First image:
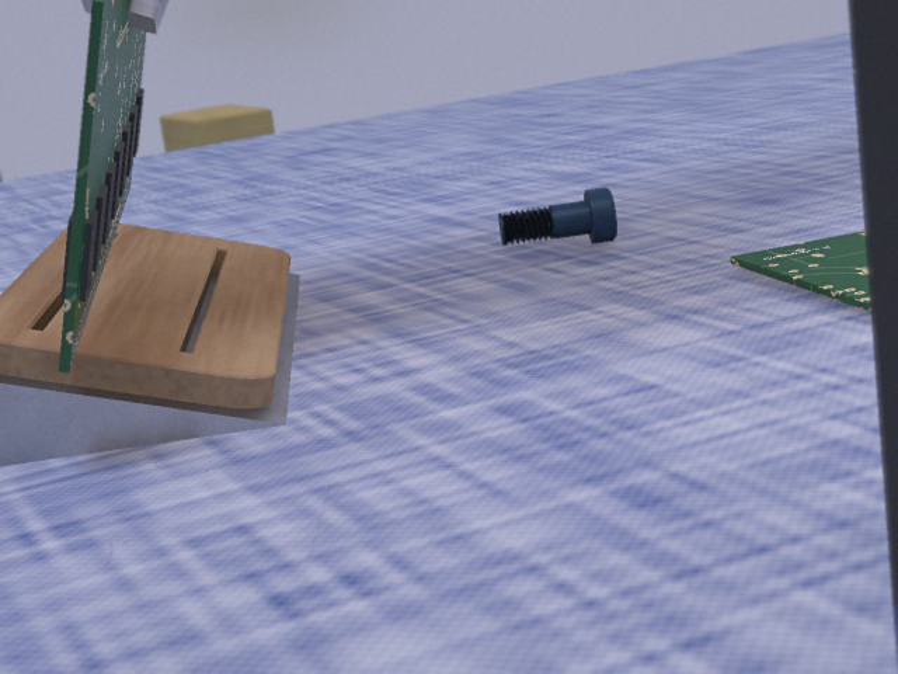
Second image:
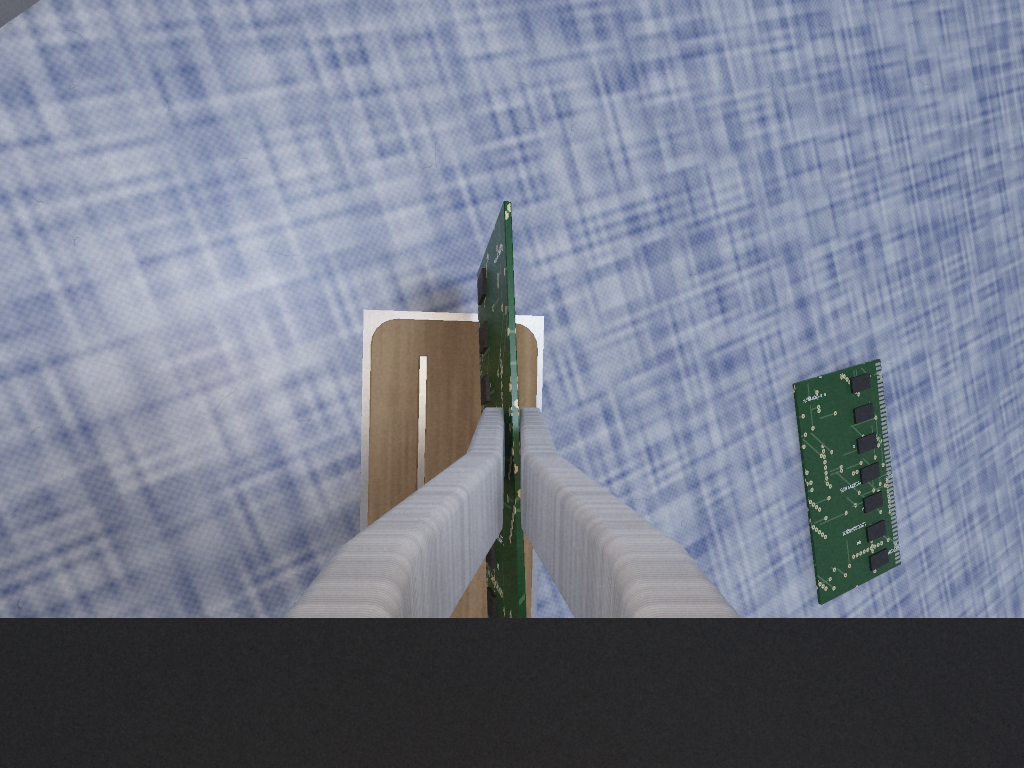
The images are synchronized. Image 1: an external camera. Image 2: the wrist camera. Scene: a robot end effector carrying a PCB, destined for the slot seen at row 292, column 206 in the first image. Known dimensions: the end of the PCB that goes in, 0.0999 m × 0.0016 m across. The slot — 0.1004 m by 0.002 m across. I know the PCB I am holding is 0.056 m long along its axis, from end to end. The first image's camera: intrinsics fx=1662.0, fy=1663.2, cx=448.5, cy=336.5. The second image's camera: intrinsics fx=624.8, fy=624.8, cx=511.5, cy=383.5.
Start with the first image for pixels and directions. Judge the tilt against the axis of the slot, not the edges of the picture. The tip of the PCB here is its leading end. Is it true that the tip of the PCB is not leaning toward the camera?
Yes
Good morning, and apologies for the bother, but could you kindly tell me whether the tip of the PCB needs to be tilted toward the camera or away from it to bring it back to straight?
Toward
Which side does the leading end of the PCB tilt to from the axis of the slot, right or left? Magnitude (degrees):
Right, 1°
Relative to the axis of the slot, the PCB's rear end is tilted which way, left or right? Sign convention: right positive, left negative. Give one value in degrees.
-1
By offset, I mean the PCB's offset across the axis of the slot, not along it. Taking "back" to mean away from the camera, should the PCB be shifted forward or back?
back
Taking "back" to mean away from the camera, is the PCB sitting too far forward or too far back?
too far forward
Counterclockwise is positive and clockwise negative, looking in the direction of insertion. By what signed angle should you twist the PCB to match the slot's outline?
-2°
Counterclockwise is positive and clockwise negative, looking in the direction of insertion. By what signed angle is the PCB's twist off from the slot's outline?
+2°
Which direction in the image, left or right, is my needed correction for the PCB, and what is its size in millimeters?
Right, 20 mm
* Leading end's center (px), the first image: (100, 266)
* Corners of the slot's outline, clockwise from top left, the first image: (217, 249), (226, 250), (192, 349), (179, 347)
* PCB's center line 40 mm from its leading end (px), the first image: (121, 44)
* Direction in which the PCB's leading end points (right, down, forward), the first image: [-0.16, 0.93, 0.34]
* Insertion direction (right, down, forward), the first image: [-0.17, 0.96, 0.21]
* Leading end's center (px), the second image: (484, 442)
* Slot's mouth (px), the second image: (419, 524)
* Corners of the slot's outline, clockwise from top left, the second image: (419, 363), (426, 364), (420, 682), (413, 683)
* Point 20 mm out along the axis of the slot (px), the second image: (419, 544)
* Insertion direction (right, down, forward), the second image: [-0.14, -0.03, 0.99]
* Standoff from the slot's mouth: 7 mm
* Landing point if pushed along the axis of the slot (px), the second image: (482, 439)
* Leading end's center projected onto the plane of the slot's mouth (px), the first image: (95, 304)
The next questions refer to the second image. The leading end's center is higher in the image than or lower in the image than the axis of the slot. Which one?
Higher
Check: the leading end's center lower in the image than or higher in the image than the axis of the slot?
Higher
